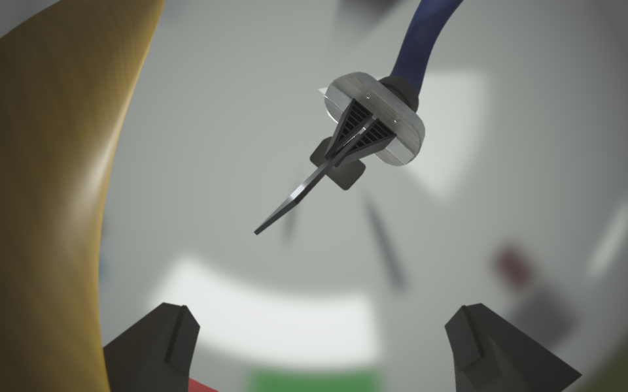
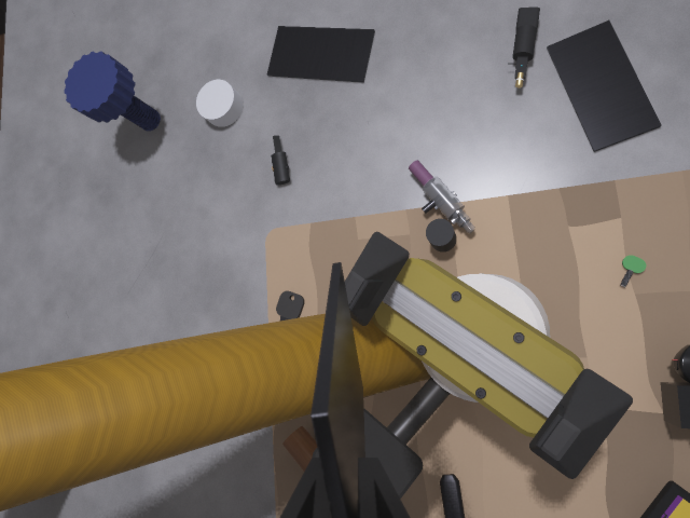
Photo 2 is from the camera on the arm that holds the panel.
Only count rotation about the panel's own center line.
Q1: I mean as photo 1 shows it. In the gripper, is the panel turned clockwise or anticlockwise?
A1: clockwise
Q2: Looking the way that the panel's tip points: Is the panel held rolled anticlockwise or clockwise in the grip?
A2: anticlockwise
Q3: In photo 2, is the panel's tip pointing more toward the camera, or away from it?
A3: away
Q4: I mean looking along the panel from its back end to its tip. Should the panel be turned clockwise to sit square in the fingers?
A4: yes
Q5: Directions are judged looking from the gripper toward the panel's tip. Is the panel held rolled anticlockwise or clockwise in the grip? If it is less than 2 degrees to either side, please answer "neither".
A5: anticlockwise
